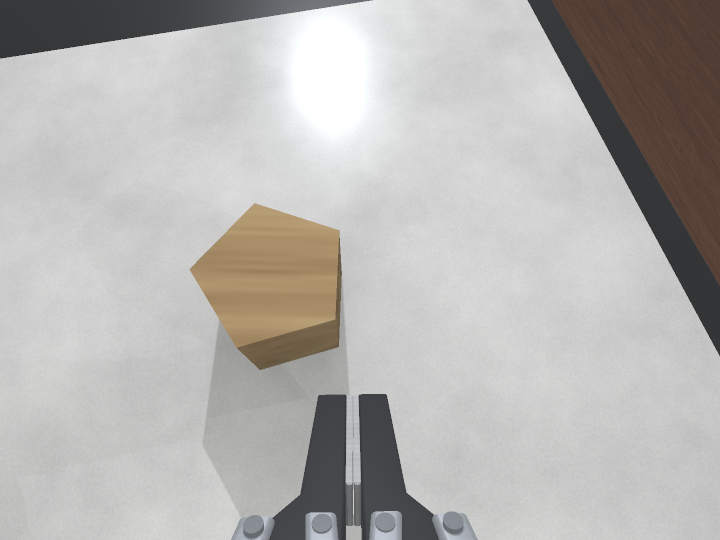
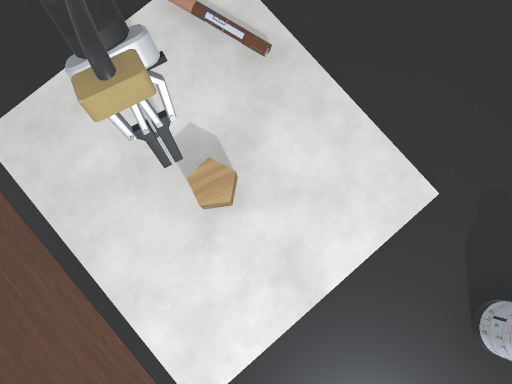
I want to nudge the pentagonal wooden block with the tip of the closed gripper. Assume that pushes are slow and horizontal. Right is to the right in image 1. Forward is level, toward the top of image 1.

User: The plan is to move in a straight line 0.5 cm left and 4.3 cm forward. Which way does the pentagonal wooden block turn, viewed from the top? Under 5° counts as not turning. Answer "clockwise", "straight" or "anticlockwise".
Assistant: anticlockwise
